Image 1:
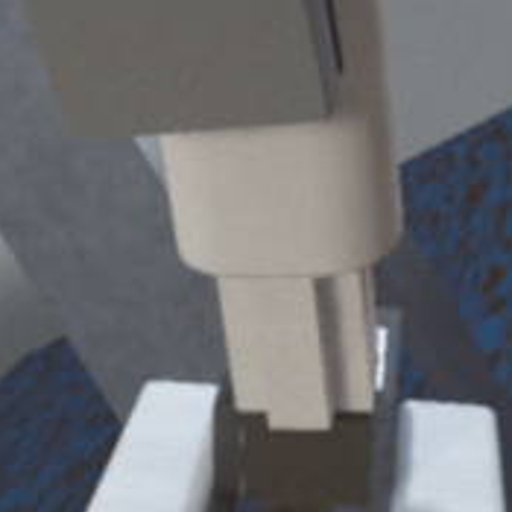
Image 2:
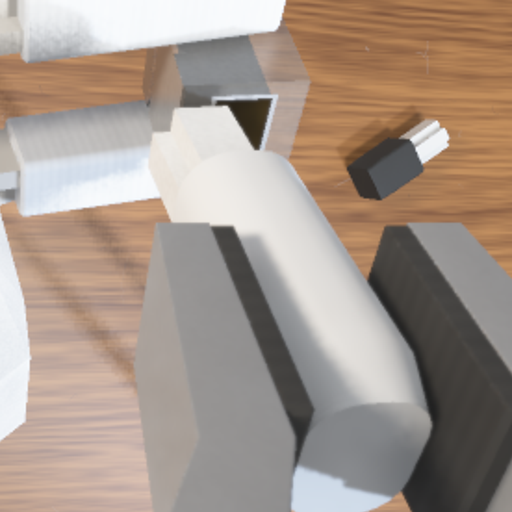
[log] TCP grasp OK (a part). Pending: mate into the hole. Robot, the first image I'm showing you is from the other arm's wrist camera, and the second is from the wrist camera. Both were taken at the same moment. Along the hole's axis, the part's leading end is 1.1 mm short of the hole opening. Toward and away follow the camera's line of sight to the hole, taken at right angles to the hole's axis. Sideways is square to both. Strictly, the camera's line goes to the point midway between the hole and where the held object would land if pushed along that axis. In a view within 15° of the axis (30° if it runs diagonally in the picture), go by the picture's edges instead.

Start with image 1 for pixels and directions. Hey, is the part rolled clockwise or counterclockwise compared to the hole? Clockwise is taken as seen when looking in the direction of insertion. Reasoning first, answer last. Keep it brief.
Across its tip, its midline runs from [245, 387] to [376, 387]
Matched to the hole, that would run from [245, 389] to [376, 385]
So it's rolled about 3° clockwise
Answer: clockwise
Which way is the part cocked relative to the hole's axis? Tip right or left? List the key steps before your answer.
Tip at [310, 387]
20 mm back along its center line: [285, 181]
If it were straight, that would be at [314, 191]
The difference has a component of 29.4 px left
At about 12.48 px/mm, that's 29.4 / 12.48 = 2.4 mm
Its tail end leans asin(2.4 / 20) = 7° that way, so its tip points right
Answer: right
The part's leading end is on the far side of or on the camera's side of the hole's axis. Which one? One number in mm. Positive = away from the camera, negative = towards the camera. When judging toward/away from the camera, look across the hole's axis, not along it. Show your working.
Image 1: tip at [310, 387], hole at [313, 353]
Image 2: tip at [192, 147], hole at [235, 137]
Let g be the gap along the axis, d the offset away from image 1's camera, and s the offset to the right in image 1
s ≈ -0.2 mm
In image 1 it looks -2.8 mm out along the axis: 0.75 g + 0.66 d = -2.8
In image 2 it looks -5.2 mm across the axis (right is positive): 0.95 d - 0.31 s = -5.2
Solving: g = 1.1 mm, d = -5.5 mm
Answer: -5.5
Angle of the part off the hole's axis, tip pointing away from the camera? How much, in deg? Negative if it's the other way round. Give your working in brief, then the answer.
If it were straight, the part would be seen about 47° from end-on
It's seen about 52° from end-on
Its tail end leans 52 - 47 = 5° away from the camera, so its tip points towards the camera
Answer: -5
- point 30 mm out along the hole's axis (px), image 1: [319, 59]
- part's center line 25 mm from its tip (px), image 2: [256, 270]
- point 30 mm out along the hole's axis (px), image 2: [295, 316]
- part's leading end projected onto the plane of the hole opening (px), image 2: [191, 141]
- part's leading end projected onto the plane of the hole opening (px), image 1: [310, 396]
